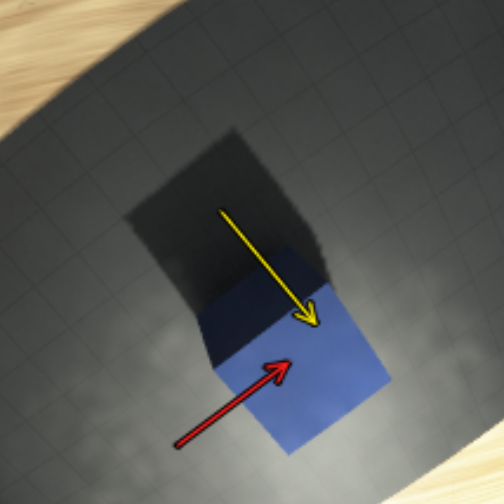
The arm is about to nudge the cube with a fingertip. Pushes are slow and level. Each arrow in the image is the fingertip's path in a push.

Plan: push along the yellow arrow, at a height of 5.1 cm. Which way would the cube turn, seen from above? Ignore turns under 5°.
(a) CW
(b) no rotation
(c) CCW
a
